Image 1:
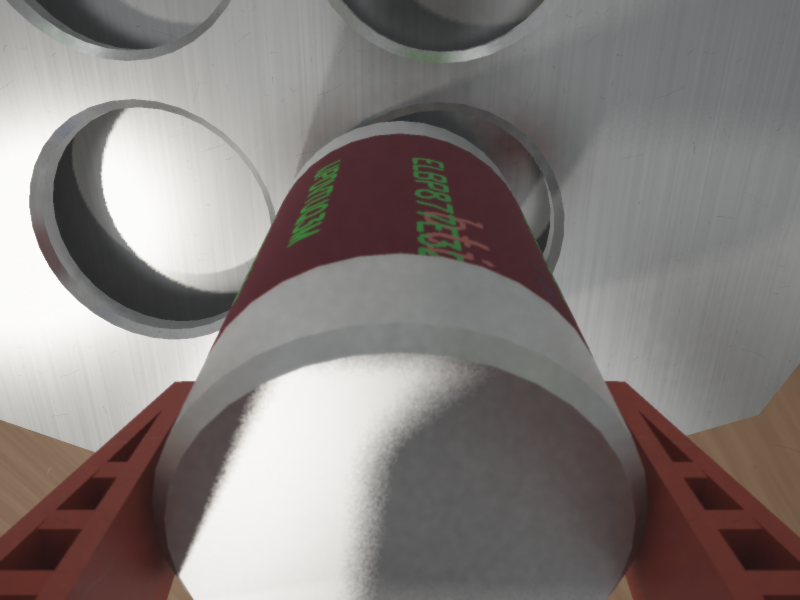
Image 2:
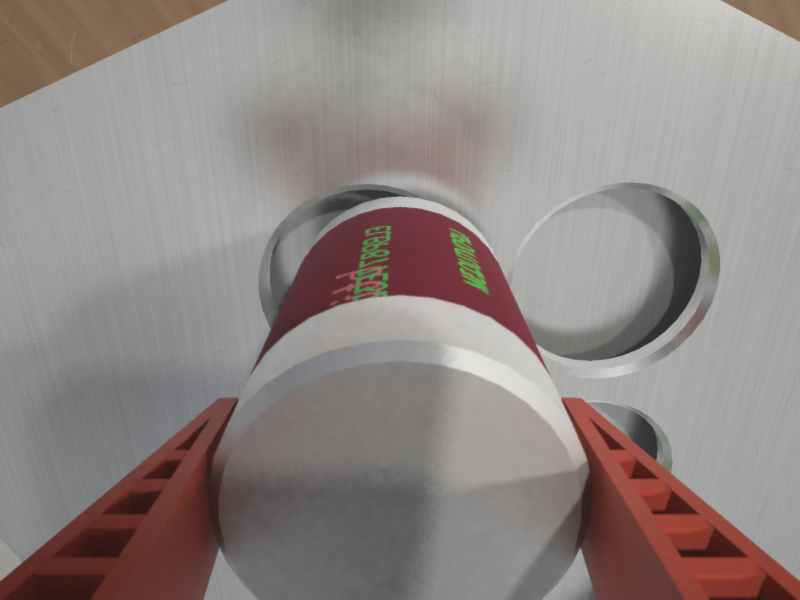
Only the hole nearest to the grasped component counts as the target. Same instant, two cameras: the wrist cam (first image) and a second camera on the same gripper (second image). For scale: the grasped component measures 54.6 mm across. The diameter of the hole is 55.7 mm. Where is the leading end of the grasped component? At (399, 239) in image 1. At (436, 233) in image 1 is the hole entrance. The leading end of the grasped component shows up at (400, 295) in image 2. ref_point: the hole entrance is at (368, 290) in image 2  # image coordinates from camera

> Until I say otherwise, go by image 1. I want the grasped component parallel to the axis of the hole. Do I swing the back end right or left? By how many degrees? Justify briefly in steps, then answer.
Leading end at (399, 239)
50 mm back along its center line: (399, 359)
If it were straight, that would be at (388, 339)
The difference has a component of 12.0 px right
At about 6.26 px/mm, that's 12.0 / 6.26 = 1.9 mm
Its back end leans asin(1.9 / 50) = 2° that way, so its leading end points left
So: left, 2°
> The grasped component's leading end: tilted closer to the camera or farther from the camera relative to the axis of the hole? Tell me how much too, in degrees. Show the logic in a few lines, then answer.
If it were straight, the grasped component would be seen about 19° from end-on
It's seen about 23° from end-on
Its back end leans 23 - 19 = 4° farther from the camera, so its leading end points closer to the camera
So: closer, 4°
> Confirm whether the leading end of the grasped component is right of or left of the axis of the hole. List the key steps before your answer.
Leading end at (399, 239), hole at (436, 233)
Gap along the axis ≈ 3.9 mm
Pushed straight in, it lands at (400, 233)
Its miss has a component of 35.9 px left
Scale that way ≈ 4.23 px/mm
Offset = 35.9 / 4.23 = 8.5 mm
So: left
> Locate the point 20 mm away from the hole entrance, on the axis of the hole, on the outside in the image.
(438, 263)
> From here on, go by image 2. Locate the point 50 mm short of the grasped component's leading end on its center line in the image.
(400, 389)
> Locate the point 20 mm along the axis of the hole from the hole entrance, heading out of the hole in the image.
(367, 325)
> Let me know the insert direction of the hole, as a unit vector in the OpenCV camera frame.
[-0.04, -0.44, 0.90]
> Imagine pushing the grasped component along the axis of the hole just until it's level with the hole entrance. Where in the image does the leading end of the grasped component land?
(399, 289)
